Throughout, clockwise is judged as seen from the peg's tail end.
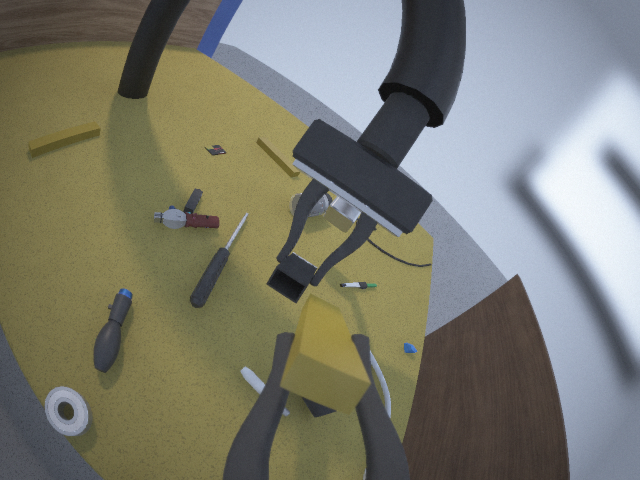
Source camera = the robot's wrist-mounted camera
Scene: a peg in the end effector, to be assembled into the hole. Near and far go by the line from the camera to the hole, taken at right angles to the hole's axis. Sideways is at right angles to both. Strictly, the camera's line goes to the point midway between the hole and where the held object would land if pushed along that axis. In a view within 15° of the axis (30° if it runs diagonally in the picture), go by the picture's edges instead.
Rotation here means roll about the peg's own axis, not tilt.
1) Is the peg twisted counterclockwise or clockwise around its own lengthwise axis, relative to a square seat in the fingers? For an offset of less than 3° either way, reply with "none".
Clockwise
